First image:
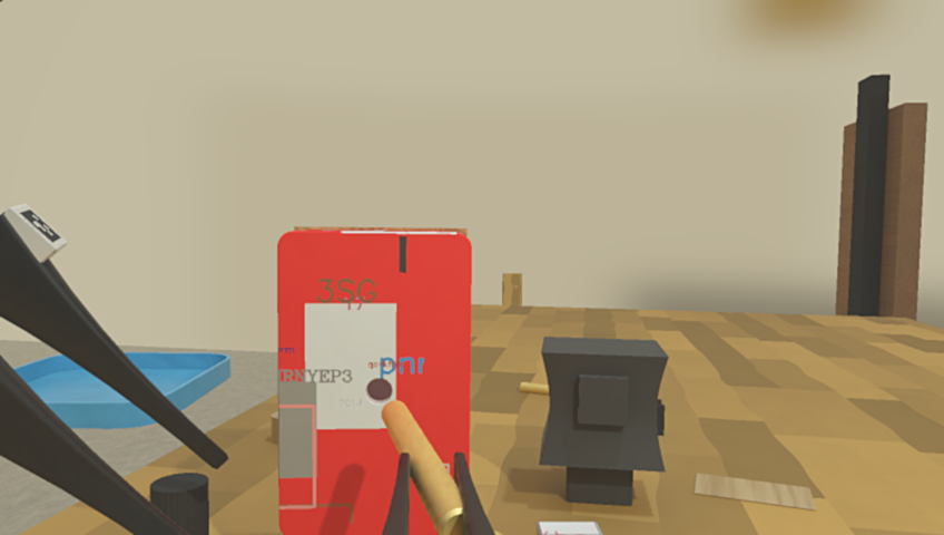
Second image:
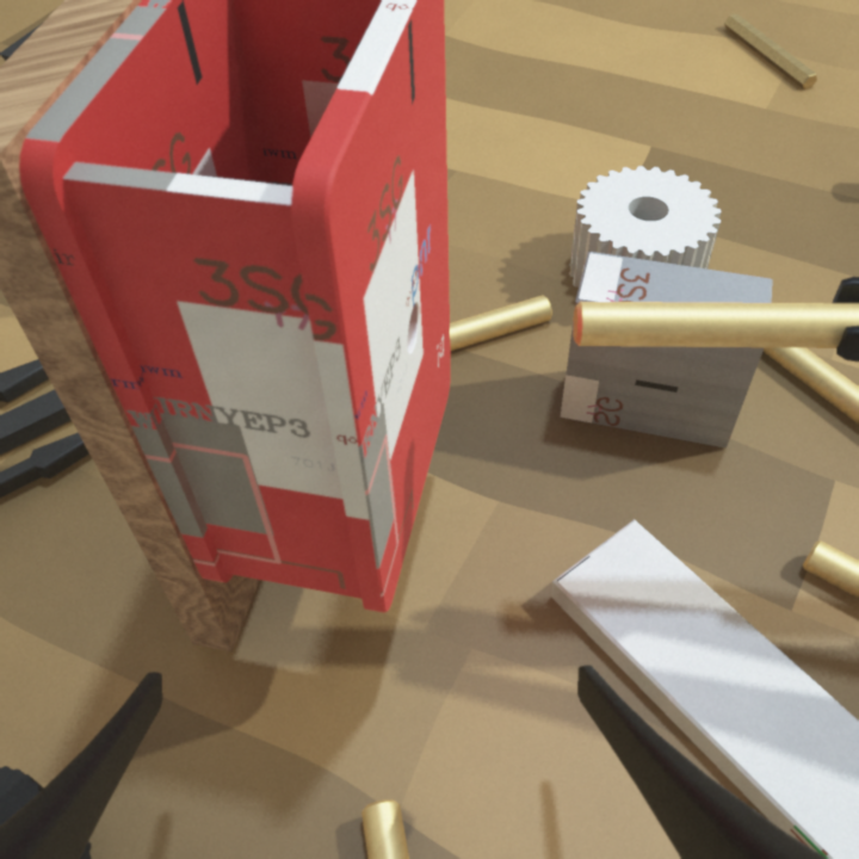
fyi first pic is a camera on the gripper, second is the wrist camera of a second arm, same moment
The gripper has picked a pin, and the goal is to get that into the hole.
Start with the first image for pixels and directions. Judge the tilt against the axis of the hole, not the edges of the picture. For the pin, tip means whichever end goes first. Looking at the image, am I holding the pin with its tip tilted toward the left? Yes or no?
Yes

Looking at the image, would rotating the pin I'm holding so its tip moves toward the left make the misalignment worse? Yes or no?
Yes

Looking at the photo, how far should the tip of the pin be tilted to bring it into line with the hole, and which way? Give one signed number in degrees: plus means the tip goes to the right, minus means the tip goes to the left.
11°

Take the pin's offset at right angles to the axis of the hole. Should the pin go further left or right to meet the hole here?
left

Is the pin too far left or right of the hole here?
right

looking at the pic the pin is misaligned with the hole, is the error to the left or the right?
to the right
